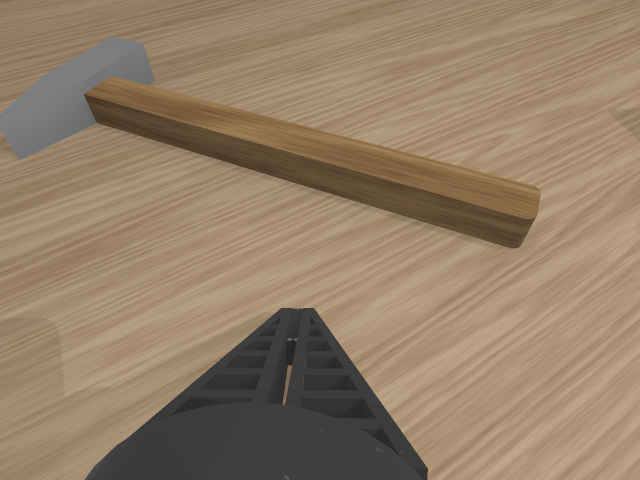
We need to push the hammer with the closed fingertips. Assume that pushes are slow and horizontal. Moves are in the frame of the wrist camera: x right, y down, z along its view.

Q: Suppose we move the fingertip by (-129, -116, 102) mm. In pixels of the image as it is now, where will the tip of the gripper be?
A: (95, 100)

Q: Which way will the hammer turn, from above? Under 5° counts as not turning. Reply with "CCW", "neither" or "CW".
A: neither
